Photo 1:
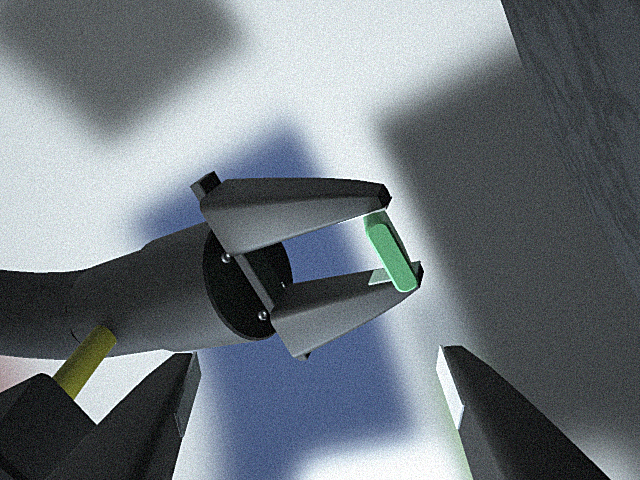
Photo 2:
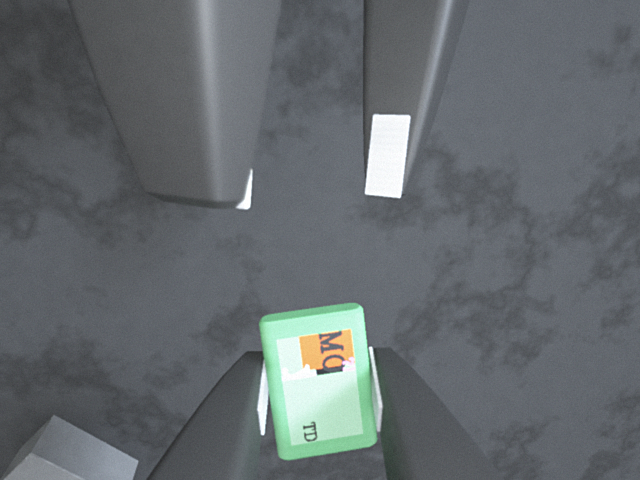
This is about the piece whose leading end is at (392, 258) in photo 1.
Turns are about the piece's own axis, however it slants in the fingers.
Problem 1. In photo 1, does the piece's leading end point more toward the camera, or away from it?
toward

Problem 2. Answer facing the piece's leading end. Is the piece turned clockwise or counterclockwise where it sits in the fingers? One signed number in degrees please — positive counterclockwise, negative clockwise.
4
